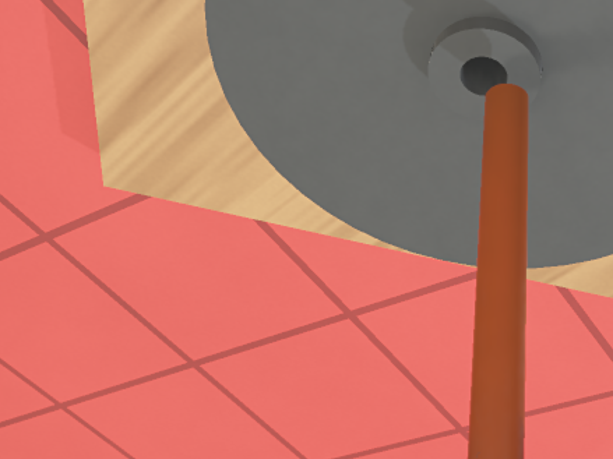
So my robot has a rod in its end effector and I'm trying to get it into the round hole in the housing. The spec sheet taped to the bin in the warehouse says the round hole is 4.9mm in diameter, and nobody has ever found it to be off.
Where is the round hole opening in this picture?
x=483, y=76

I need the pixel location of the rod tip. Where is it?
x=506, y=98

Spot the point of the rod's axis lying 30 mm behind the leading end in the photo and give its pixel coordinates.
x=498, y=371

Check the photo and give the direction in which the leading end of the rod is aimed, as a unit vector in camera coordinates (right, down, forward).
[0.03, -0.79, 0.61]

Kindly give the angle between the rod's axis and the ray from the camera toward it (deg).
46 degrees

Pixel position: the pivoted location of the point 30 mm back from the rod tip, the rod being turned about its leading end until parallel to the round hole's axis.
x=466, y=337

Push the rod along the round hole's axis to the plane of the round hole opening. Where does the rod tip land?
x=510, y=79

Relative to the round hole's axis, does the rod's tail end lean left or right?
Right

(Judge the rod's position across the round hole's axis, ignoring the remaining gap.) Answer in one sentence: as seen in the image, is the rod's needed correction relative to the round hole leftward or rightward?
Its needed correction is leftward.

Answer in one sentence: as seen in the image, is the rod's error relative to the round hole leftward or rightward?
Its error is rightward.

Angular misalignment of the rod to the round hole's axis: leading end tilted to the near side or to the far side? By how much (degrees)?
Near side, 8 degrees
